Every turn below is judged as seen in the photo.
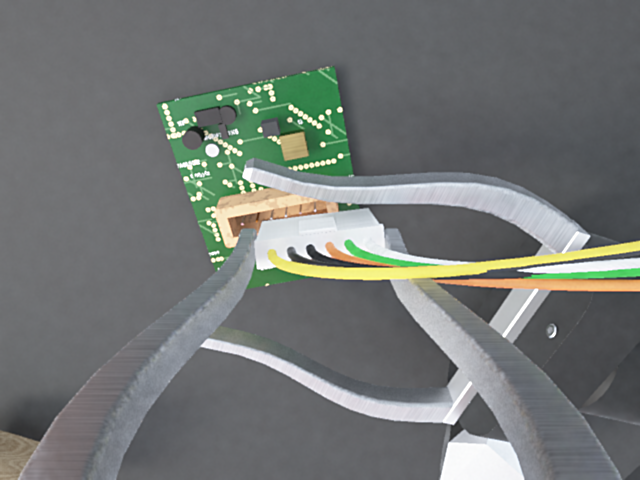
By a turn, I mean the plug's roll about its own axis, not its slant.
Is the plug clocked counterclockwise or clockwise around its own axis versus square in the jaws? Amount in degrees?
counterclockwise, 7°

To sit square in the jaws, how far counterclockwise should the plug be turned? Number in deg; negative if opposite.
-7
